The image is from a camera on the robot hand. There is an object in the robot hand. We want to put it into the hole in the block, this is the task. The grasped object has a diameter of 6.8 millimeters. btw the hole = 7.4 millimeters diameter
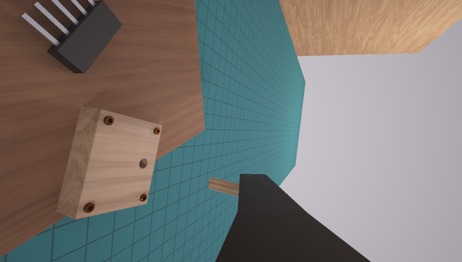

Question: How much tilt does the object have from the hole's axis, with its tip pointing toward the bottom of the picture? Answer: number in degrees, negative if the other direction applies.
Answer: 0
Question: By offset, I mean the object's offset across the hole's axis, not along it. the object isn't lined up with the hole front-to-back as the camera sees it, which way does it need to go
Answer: back, away from the camera
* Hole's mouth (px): (143, 163)
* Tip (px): (210, 183)
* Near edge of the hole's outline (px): (139, 162)
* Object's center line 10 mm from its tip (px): (225, 186)
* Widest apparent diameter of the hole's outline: 11 px
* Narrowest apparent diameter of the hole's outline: 7 px
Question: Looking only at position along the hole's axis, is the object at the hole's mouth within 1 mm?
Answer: No
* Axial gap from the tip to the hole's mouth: 56 mm
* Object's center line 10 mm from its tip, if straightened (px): (225, 186)
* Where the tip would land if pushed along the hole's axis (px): (141, 166)
